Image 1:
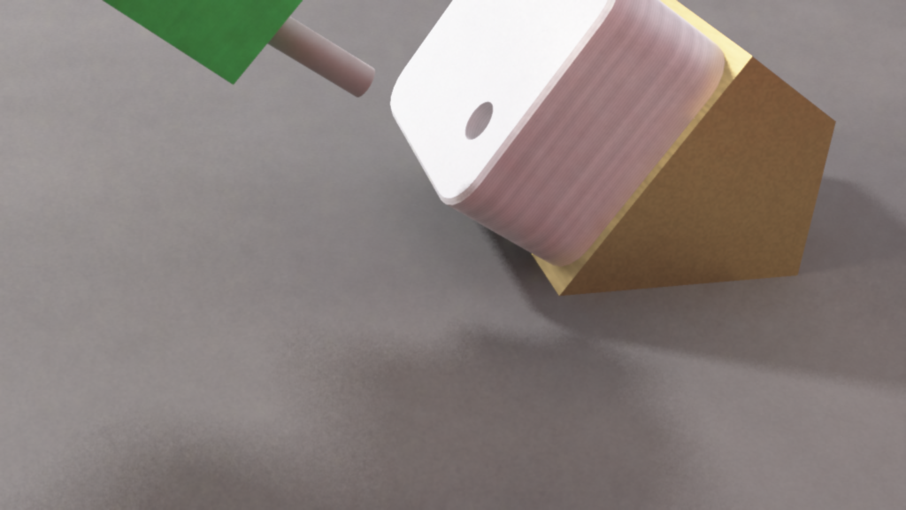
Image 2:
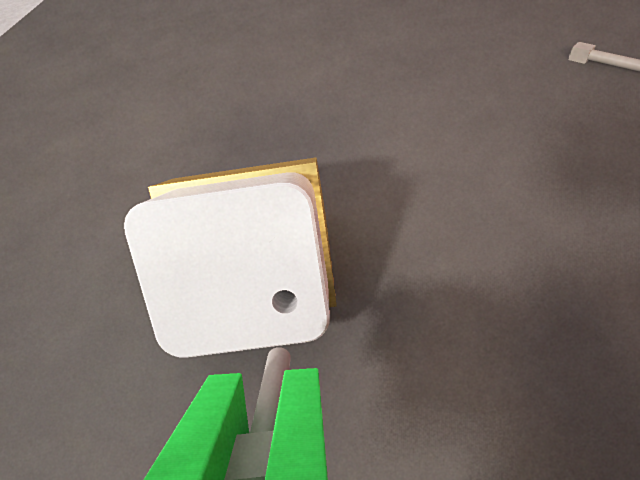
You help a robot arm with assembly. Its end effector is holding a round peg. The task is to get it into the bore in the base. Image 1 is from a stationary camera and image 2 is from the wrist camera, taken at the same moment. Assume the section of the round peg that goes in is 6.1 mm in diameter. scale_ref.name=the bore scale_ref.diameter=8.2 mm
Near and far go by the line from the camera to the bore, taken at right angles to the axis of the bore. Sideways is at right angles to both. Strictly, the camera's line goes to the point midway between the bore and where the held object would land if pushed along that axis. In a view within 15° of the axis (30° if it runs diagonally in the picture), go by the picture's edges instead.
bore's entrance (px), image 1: [478, 120]
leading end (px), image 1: [364, 82]
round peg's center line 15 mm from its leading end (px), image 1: [295, 40]
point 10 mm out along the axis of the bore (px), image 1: [438, 95]
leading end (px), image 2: [279, 357]
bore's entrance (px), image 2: [284, 301]
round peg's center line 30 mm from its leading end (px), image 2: [263, 446]
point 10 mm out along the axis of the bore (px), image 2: [281, 316]
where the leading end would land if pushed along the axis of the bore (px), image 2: [286, 316]
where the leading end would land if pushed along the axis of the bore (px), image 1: [462, 141]
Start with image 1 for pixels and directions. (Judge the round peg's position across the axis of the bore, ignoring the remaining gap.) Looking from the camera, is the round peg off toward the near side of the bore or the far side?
Far side
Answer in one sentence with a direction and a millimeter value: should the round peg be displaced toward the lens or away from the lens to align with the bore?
It should be displaced 1 mm toward the lens.
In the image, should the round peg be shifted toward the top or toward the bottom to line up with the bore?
Toward the top
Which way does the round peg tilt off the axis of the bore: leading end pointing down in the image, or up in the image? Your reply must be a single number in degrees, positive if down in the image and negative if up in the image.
0.0
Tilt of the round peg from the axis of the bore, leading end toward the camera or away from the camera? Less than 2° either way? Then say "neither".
neither
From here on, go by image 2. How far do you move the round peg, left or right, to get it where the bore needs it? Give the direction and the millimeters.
1 mm left
